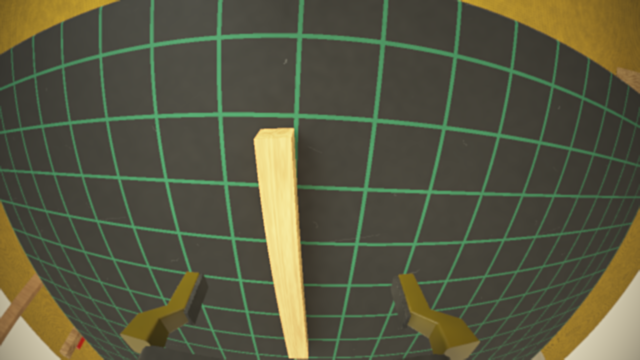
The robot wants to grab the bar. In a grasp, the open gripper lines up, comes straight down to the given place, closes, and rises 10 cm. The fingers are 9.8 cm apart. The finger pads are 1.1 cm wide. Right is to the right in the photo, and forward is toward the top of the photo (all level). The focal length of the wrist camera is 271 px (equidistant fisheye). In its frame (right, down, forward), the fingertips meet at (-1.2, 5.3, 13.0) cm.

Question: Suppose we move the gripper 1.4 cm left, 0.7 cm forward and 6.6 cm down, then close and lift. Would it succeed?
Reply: Yes

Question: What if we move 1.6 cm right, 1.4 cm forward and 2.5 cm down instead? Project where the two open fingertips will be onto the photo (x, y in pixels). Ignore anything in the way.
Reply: (239, 233) and (411, 231)

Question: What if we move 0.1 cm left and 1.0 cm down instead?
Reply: (210, 267) and (386, 269)
